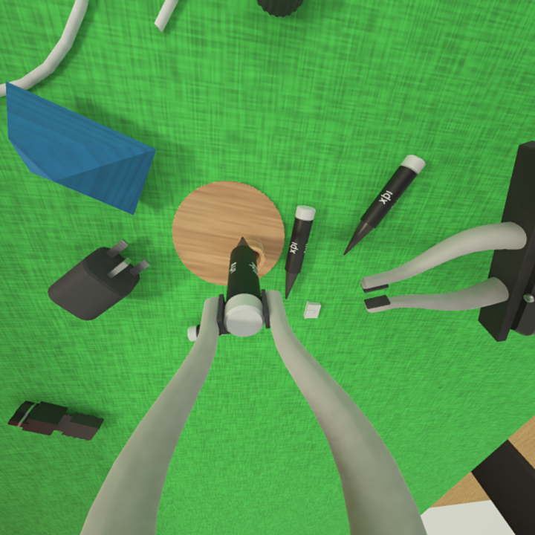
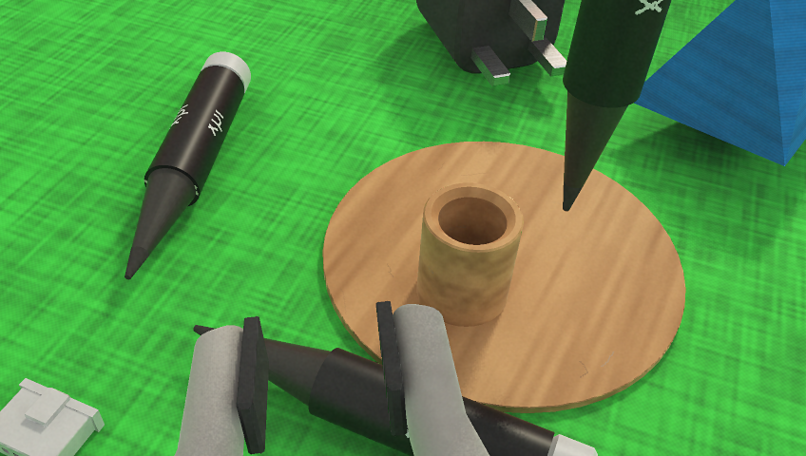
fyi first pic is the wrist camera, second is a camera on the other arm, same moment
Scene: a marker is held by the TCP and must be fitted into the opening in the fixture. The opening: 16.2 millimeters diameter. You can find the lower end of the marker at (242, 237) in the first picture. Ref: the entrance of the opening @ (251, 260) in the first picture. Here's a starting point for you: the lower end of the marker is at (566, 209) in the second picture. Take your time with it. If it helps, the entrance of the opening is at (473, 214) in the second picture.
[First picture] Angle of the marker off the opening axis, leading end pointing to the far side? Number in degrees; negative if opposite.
1
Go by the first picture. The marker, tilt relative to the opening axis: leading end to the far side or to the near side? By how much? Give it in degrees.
1° to the far side
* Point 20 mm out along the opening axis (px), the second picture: (483, 147)
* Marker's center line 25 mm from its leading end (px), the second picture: (591, 121)
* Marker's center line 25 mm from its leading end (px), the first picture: (242, 251)
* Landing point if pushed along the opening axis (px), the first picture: (242, 236)
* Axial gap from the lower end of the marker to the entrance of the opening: 3 mm
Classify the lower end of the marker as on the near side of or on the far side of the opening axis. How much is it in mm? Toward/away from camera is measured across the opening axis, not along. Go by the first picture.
21 mm to the near side
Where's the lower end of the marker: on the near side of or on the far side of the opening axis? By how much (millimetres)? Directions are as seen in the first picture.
21 mm to the near side
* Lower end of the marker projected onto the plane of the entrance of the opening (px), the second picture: (563, 217)
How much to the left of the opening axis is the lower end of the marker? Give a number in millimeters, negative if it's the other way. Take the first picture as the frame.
5
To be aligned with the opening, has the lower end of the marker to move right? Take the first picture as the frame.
Yes
